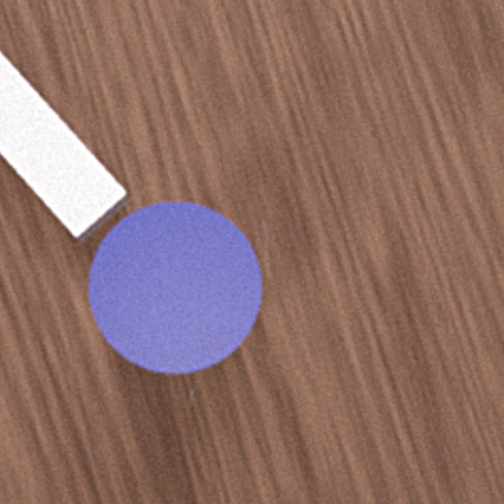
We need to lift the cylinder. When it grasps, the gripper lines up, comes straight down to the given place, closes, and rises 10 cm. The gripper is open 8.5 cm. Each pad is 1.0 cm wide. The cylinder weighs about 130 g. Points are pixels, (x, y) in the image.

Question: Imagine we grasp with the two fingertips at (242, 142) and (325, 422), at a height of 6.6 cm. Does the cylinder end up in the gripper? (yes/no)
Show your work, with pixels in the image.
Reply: Way in: clear.
Between the pads: nothing. They close 0.4 cm to the side of it.
Answer: no
